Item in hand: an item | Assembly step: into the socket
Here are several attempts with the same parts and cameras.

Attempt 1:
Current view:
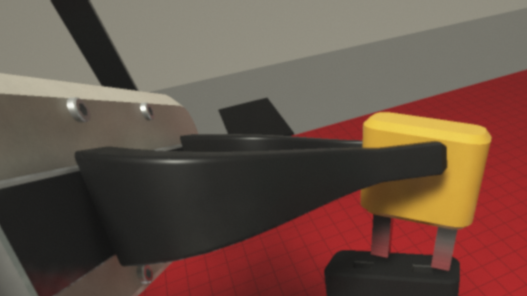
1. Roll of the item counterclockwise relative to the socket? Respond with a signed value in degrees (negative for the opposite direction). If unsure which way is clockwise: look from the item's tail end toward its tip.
-6
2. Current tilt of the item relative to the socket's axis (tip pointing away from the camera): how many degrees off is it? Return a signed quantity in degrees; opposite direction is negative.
5
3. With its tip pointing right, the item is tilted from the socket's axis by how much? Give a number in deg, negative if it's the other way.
-5
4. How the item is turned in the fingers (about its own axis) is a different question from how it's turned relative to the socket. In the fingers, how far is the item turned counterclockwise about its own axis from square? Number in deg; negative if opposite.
-24
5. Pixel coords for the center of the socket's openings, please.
(391, 266)
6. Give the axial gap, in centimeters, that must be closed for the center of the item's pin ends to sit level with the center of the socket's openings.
0.31 cm

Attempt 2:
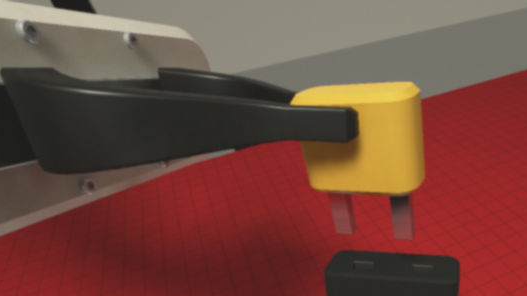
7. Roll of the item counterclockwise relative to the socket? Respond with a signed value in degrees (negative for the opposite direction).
-11
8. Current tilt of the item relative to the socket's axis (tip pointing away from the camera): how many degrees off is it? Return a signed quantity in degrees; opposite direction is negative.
7
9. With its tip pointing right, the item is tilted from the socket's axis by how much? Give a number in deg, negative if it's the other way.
6
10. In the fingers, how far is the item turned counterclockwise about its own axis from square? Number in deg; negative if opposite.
-13
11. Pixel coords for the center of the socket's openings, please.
(391, 266)
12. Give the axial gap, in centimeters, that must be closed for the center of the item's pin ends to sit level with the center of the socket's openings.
1.22 cm

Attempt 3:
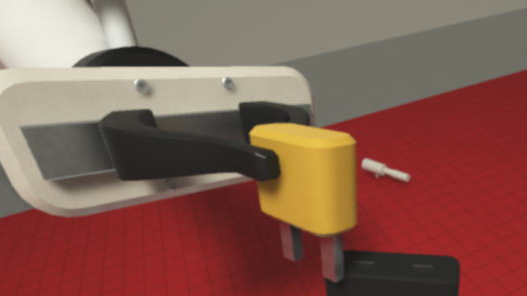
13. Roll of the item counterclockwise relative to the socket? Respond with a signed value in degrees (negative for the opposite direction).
-31
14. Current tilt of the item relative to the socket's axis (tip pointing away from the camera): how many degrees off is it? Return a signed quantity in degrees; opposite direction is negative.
1
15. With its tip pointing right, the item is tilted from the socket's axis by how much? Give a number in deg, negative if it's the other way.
-2
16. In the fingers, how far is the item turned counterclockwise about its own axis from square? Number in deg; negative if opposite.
4
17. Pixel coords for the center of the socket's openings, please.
(391, 266)
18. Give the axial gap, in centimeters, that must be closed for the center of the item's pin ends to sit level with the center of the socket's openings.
0.06 cm

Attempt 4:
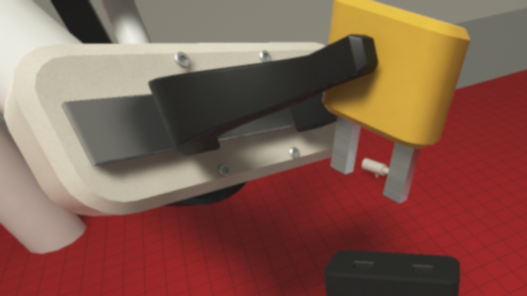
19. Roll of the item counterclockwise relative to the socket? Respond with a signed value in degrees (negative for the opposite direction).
-26
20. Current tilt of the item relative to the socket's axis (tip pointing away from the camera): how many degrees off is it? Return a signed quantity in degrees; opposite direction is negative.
8
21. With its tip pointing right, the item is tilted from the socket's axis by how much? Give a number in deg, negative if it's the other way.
-13
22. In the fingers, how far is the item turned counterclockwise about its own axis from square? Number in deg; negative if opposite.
3
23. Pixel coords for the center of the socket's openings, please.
(391, 266)
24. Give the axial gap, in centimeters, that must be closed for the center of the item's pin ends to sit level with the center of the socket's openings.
3.09 cm

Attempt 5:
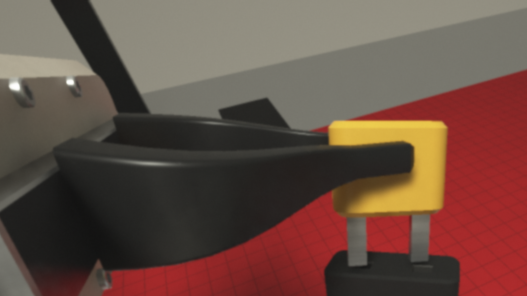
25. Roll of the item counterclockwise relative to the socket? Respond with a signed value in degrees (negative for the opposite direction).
20
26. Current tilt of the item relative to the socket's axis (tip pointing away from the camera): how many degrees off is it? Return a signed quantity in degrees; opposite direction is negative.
-7
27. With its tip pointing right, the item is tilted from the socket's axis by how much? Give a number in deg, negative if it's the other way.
-1
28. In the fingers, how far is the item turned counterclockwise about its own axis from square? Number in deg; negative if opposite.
-14
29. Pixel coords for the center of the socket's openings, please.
(391, 266)
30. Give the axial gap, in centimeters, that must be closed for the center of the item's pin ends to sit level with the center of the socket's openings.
0.26 cm
